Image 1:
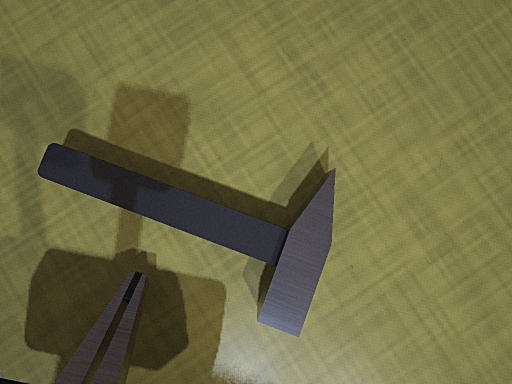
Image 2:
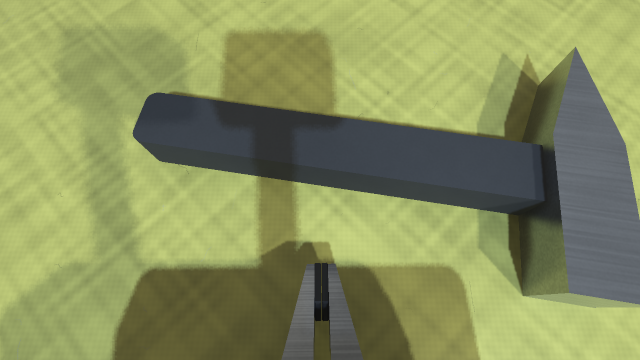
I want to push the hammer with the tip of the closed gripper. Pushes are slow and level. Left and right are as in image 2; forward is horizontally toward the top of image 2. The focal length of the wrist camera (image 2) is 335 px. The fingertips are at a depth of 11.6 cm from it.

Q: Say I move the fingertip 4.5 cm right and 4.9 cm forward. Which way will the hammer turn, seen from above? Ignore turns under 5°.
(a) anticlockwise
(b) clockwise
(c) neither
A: b
